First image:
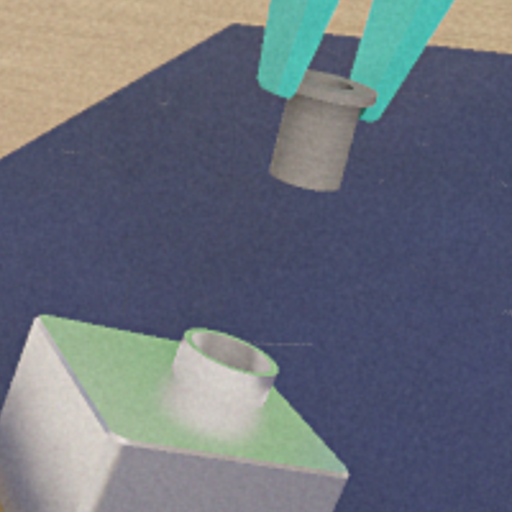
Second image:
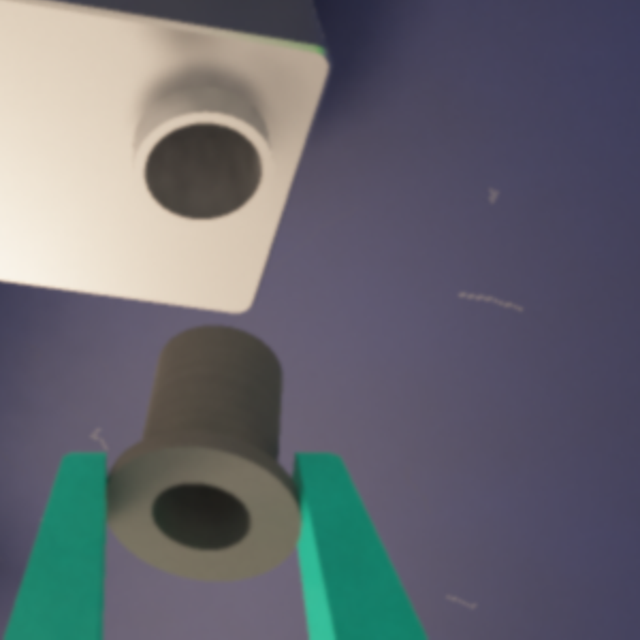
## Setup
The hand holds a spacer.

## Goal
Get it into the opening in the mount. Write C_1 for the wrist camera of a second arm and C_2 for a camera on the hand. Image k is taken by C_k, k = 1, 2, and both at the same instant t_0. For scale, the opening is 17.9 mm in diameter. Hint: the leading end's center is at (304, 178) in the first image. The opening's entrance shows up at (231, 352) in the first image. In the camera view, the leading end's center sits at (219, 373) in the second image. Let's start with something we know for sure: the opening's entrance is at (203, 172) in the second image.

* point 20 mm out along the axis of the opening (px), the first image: (266, 267)
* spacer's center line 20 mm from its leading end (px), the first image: (328, 83)
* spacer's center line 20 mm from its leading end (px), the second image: (201, 515)
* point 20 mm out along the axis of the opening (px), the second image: (210, 258)
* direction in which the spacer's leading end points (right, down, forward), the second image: [0.16, -0.50, 0.85]
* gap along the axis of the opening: 4.03 cm
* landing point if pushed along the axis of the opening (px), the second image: (202, 175)
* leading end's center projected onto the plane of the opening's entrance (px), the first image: (232, 353)
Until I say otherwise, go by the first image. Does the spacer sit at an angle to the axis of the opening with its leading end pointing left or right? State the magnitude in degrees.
right, 8°
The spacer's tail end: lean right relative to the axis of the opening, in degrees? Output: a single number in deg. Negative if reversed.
-8
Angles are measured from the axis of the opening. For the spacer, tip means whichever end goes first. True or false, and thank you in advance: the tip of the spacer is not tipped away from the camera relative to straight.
False
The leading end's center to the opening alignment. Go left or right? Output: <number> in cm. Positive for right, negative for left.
-0.03
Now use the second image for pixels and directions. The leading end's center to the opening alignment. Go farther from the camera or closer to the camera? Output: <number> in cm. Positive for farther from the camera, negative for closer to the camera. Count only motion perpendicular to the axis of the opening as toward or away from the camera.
-0.05
